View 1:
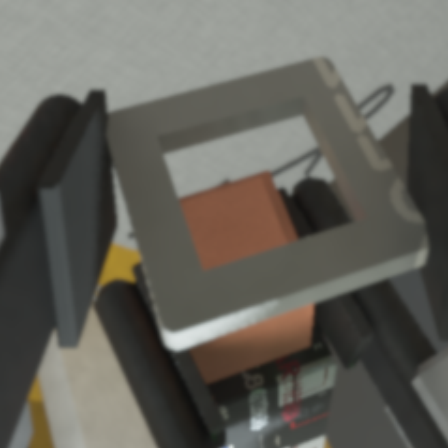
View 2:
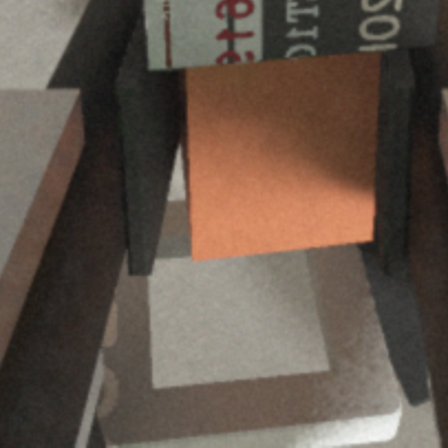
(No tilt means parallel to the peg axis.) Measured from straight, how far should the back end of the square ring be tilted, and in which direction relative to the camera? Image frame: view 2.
3.8°, toward the camera
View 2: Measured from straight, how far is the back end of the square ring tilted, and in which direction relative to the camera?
3.8°, away from the camera
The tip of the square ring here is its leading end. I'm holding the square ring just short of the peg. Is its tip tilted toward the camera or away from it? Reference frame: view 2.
Toward the camera.
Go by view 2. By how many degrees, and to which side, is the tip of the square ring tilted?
3.1° to the right
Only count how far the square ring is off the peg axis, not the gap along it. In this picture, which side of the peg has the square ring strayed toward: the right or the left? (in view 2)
It has strayed toward the left.
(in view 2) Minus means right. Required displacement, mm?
-3.8 mm
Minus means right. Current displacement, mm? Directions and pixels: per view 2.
3.8 mm
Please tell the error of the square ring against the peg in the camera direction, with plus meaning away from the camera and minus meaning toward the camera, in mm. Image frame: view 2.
-2.6 mm
